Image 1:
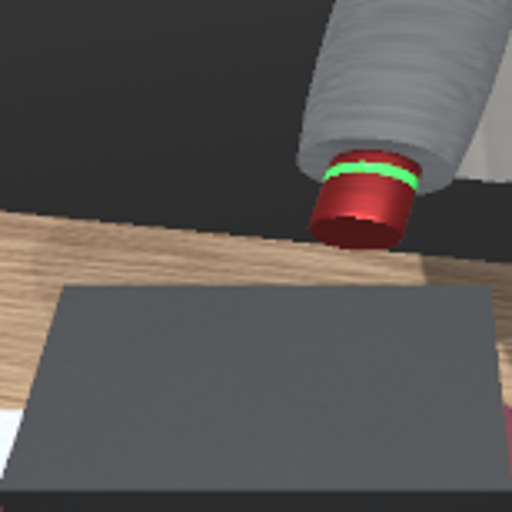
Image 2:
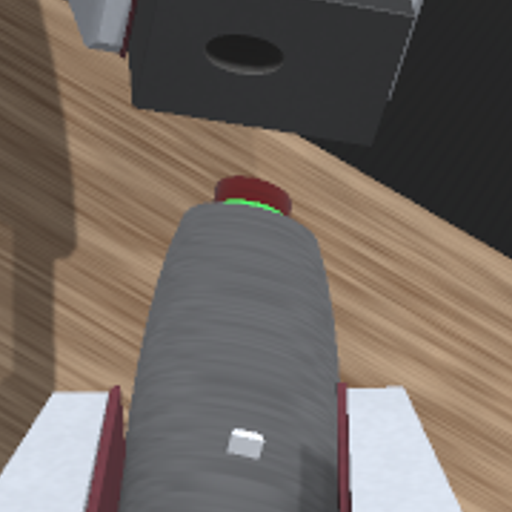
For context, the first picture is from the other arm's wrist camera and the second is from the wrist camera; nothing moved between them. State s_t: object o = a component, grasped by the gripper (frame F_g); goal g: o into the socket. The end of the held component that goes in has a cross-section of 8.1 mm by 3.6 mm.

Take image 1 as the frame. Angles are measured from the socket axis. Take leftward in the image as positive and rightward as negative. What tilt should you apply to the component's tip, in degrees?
-9°
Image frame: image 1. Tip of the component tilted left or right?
Left
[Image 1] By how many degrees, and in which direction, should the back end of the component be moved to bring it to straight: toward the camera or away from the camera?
11°, away from the camera
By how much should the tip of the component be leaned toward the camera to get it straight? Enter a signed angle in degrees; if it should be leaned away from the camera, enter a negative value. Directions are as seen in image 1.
11°
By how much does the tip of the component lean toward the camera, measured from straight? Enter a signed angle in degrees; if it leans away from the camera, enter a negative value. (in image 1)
-11°
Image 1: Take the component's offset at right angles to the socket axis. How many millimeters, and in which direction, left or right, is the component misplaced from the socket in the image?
2 mm, right
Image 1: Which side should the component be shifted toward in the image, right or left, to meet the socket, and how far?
Left, 2 mm
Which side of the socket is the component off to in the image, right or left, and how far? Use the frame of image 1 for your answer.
Right, 2 mm
